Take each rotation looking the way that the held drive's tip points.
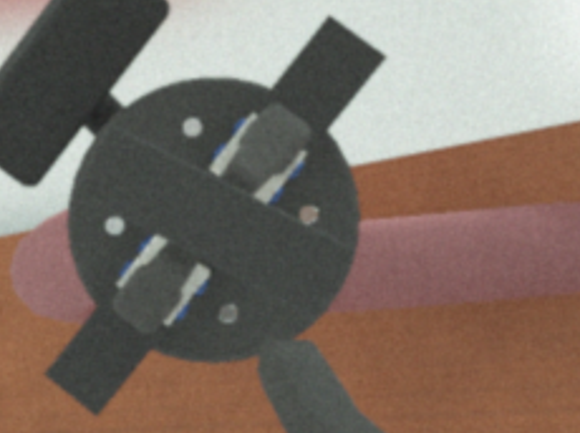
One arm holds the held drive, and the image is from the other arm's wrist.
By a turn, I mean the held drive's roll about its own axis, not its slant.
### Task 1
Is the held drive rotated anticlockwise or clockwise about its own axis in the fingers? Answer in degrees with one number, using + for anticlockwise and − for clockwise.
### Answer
-10
